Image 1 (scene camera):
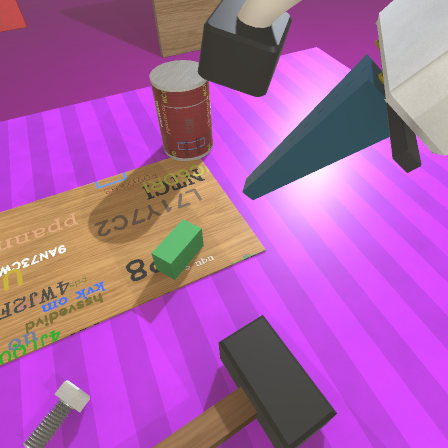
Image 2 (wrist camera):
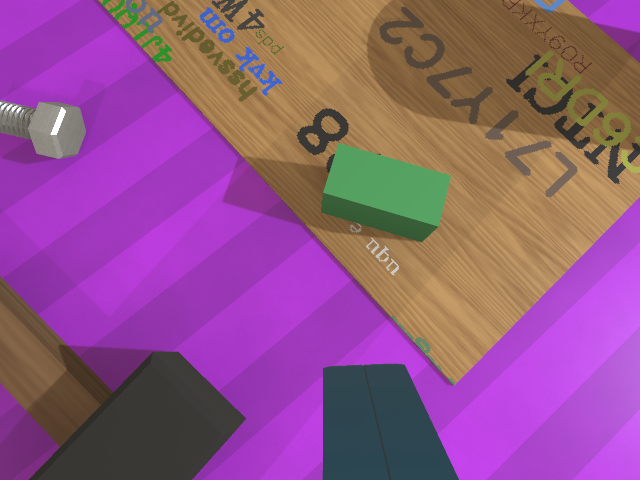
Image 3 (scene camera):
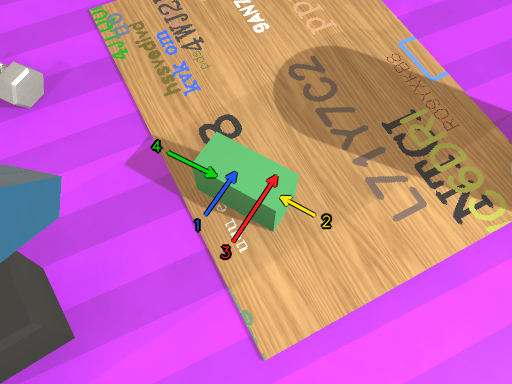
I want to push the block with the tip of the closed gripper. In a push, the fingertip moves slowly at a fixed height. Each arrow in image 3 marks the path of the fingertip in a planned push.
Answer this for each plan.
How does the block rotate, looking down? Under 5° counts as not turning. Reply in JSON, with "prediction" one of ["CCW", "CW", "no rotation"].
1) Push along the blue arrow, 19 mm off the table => {"prediction": "CW"}
